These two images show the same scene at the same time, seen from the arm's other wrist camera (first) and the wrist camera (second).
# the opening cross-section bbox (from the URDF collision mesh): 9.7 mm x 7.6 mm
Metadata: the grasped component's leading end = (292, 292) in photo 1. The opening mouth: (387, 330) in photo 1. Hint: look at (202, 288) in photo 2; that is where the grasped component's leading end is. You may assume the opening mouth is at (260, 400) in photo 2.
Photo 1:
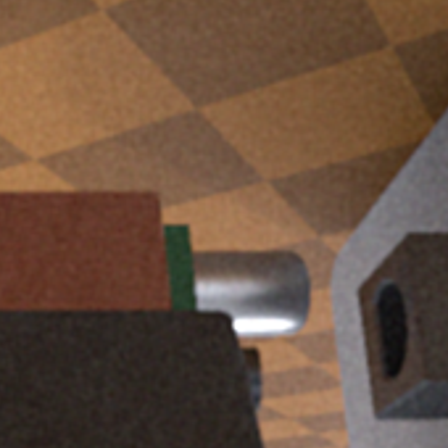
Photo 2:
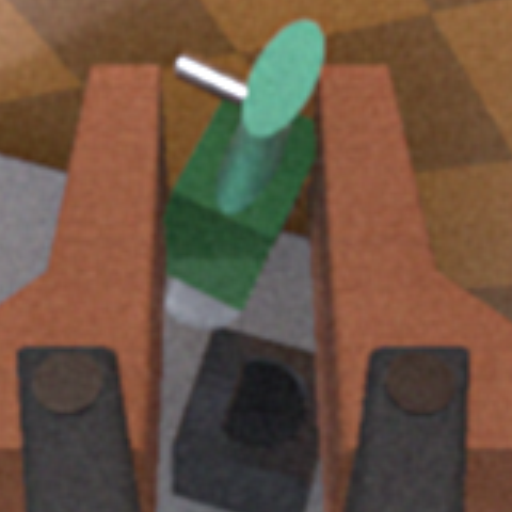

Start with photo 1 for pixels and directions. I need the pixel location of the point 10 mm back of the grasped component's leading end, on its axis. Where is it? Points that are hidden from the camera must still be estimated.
(207, 293)
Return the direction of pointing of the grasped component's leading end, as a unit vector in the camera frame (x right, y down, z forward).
[0.98, -0.02, 0.21]
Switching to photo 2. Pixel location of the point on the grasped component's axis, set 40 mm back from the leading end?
(280, 86)
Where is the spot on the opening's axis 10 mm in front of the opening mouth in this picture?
(266, 357)
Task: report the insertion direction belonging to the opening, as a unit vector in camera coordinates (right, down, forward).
[-0.03, 0.59, 0.81]
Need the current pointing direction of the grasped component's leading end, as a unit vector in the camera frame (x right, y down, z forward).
[-0.17, 0.48, 0.86]
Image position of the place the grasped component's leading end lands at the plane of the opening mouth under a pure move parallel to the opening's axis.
(201, 318)
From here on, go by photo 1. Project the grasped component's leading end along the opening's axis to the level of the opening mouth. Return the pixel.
(351, 292)
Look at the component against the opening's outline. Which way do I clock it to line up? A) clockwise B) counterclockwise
B
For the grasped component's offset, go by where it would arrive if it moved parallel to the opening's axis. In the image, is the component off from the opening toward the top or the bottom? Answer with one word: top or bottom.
top
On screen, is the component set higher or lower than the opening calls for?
higher
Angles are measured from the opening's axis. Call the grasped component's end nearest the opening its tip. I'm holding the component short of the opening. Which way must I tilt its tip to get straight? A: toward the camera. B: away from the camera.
A
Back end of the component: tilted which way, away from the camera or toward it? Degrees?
Toward the camera, 10°
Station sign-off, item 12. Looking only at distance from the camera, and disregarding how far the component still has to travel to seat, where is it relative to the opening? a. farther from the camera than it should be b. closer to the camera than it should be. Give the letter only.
a
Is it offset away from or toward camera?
Away
